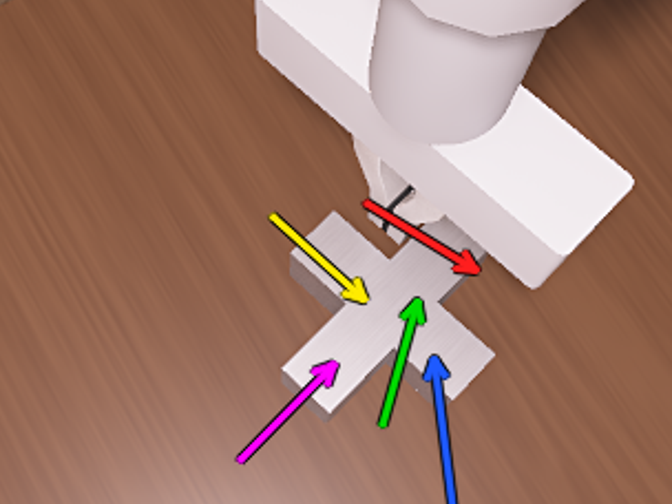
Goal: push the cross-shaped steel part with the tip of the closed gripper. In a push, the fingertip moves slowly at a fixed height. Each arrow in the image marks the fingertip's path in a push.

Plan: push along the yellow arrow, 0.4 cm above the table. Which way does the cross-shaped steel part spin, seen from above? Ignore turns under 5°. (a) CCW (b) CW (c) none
c
